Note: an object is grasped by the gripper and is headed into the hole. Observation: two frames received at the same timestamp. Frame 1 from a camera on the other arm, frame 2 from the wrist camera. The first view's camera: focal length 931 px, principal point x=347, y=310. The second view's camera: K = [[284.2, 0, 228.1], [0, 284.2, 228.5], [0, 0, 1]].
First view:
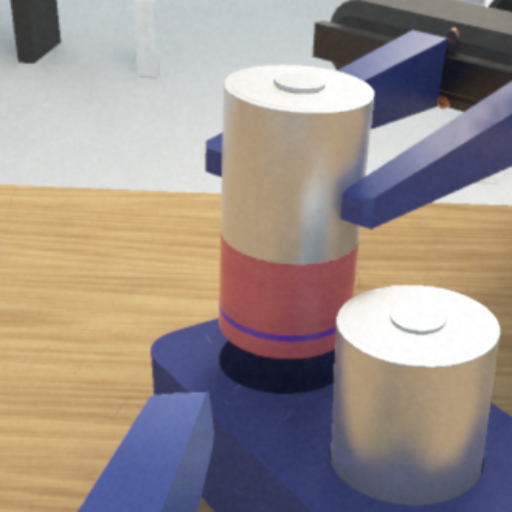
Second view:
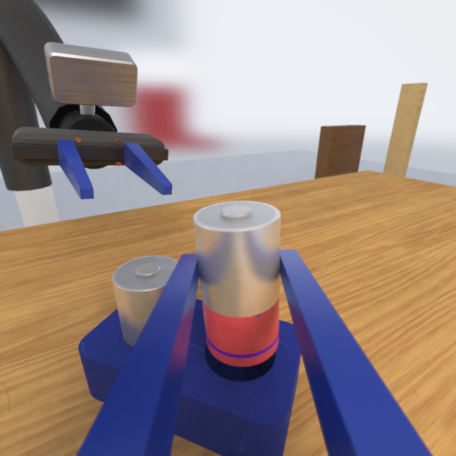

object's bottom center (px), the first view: x=284, y=323
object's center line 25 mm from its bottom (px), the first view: x=290, y=234
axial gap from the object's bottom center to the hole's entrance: 9.0 mm
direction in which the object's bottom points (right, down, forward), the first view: [-0.09, 0.86, 0.50]
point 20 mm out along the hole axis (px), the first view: x=286, y=287
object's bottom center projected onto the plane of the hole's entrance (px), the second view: x=242, y=352

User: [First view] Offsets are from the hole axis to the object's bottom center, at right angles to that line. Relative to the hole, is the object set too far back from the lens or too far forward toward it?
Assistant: Too far back from the lens, 1.5 mm.
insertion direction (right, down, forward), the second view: [0.00, 0.92, 0.39]

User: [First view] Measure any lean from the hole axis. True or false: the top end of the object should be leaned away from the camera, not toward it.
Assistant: True

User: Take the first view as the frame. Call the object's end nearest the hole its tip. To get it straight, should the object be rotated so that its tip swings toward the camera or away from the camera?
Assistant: Toward the camera
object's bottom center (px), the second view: x=242, y=337
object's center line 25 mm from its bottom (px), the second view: x=240, y=292
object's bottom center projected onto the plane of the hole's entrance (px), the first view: x=284, y=354
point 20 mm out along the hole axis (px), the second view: x=240, y=316

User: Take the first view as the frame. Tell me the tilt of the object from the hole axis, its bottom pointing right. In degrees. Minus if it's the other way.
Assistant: -2.6
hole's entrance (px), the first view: x=285, y=357
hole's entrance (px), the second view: x=239, y=350

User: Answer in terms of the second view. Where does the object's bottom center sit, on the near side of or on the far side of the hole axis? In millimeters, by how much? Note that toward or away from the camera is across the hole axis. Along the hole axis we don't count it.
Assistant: near side, 1.0 mm

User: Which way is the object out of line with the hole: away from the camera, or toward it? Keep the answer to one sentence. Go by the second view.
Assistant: It is out of line toward the camera.
